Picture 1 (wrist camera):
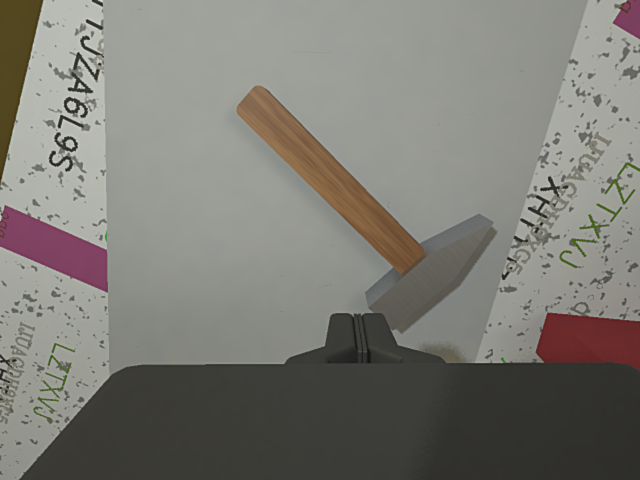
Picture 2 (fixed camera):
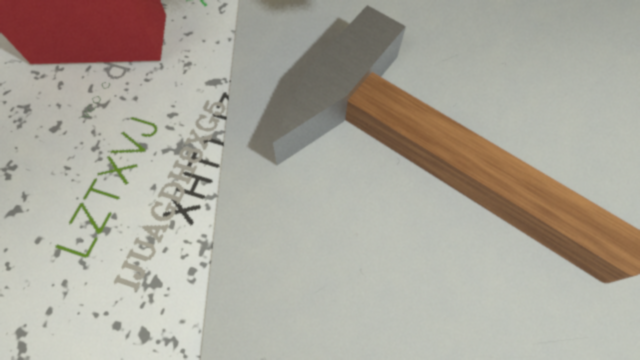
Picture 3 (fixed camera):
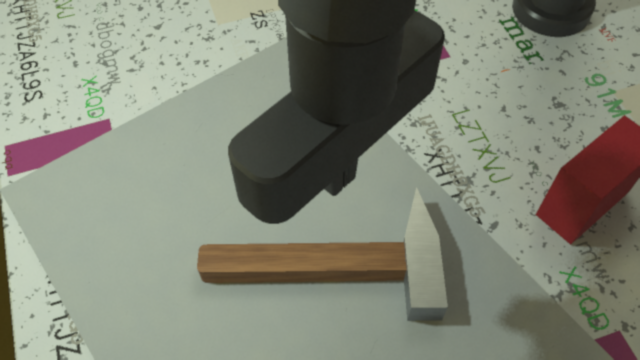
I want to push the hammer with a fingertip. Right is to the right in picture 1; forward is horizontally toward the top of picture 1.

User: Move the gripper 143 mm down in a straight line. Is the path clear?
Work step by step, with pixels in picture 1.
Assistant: Path of the gripper's tip: (357, 324) to (344, 231)
Height above the table: 172 mm to 29 mm
Nothing is in the way.
Answer: Yes.
